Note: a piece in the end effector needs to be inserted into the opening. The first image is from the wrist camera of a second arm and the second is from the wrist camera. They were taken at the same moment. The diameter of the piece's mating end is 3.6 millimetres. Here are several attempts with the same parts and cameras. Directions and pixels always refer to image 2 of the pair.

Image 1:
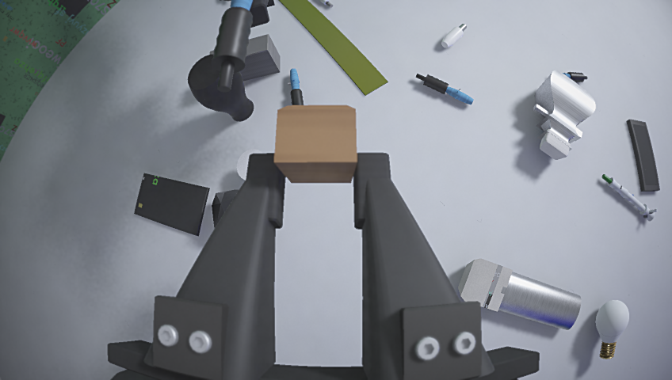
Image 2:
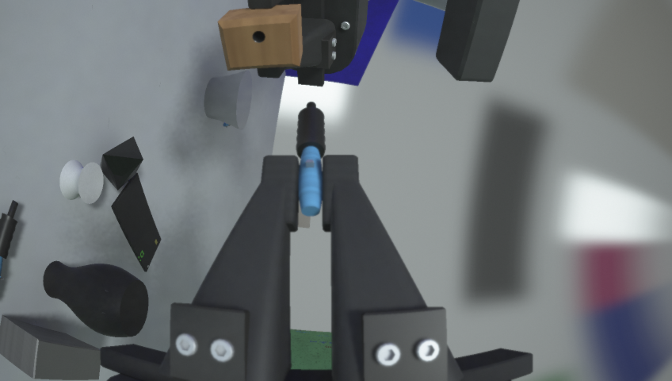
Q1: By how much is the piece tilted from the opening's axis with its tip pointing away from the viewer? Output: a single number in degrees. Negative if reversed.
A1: +1

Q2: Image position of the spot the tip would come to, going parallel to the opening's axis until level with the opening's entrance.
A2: [311, 101]

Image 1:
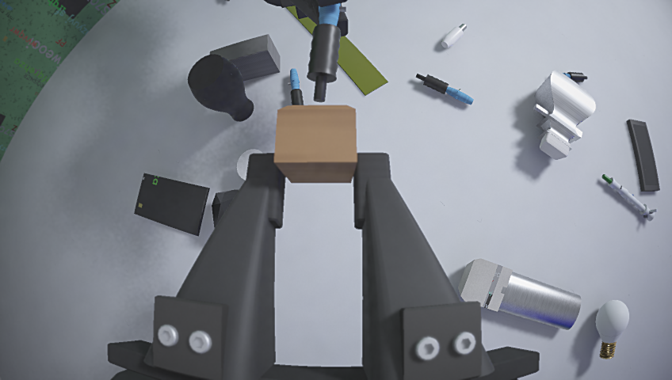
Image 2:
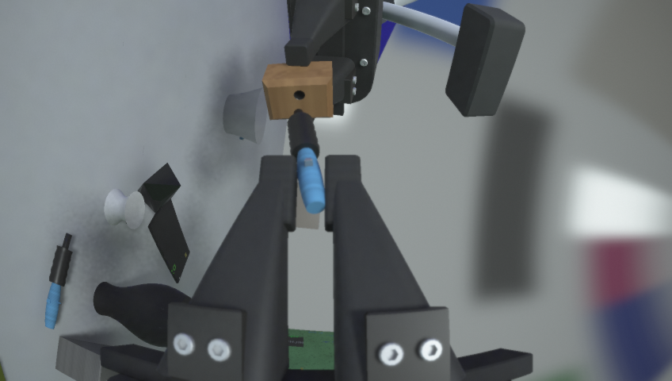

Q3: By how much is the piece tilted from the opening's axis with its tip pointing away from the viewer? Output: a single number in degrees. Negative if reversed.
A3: +7

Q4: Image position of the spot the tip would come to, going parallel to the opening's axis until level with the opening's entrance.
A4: [299, 102]

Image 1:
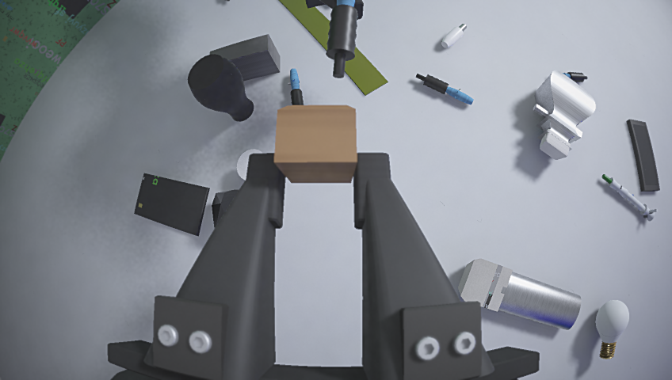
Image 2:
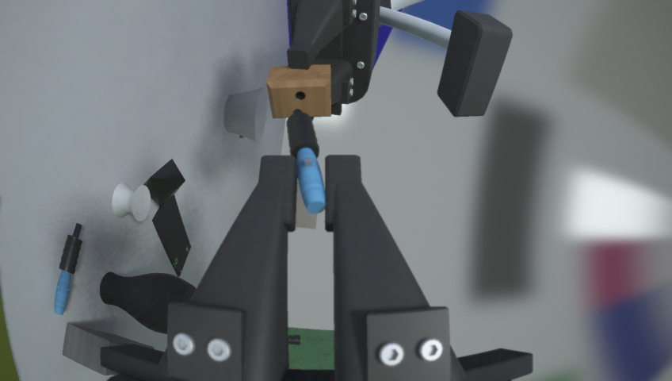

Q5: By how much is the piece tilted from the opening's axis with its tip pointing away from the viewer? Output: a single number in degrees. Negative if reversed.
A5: +7

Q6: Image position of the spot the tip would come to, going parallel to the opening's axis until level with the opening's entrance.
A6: [300, 91]

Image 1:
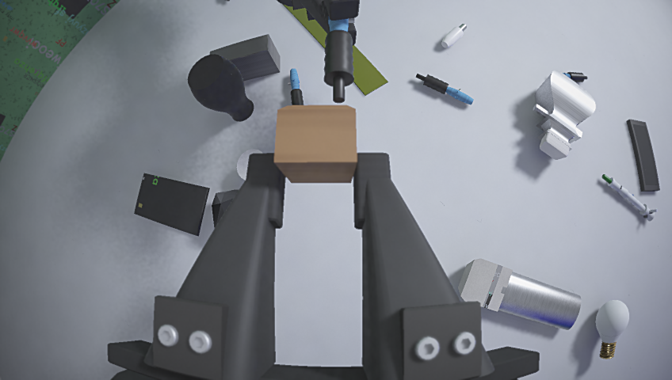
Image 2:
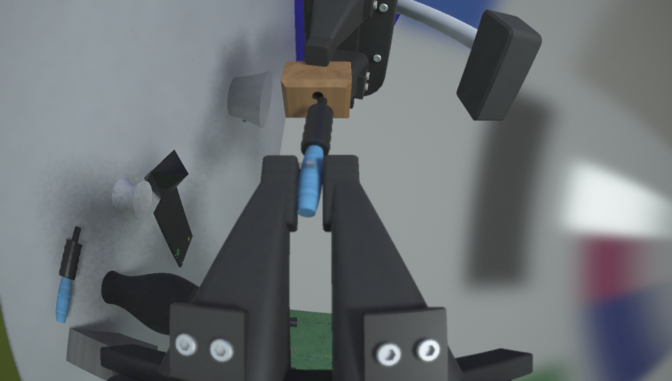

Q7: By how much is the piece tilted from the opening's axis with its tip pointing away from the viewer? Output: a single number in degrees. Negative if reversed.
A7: 0

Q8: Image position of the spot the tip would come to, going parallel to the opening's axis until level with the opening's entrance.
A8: [323, 91]
